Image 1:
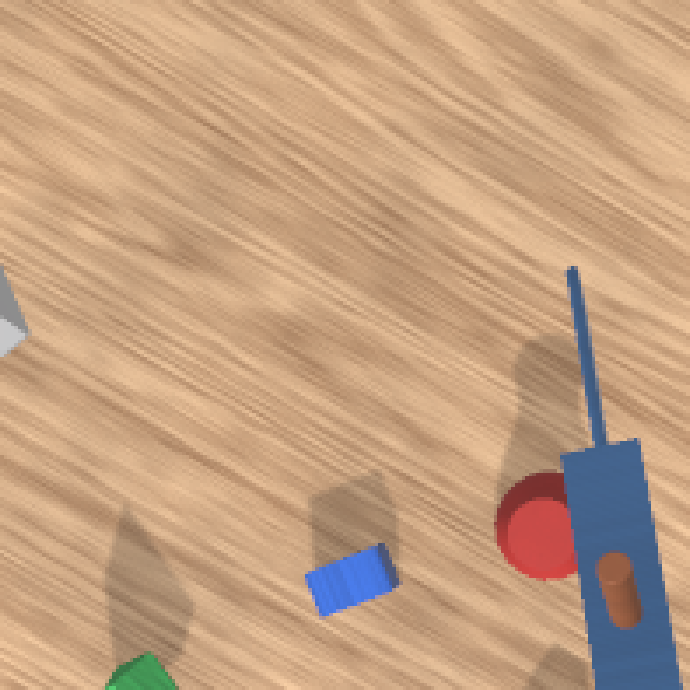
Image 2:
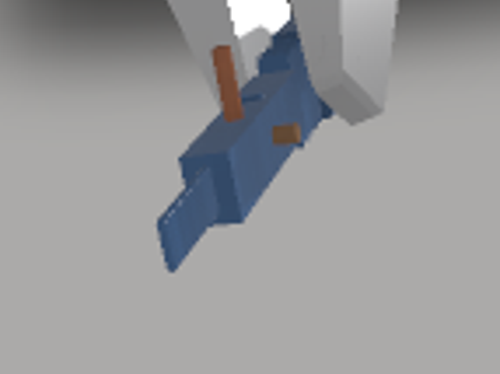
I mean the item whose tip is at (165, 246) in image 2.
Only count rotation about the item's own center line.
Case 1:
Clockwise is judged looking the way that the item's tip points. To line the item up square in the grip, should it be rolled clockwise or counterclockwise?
Clockwise
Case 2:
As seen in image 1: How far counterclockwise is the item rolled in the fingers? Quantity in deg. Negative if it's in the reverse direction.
14
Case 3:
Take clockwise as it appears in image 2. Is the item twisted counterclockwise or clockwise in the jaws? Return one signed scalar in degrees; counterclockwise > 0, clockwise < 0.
-14
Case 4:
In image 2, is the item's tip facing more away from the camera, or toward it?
Toward
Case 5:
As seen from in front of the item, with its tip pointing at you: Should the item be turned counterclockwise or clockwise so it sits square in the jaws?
Counterclockwise
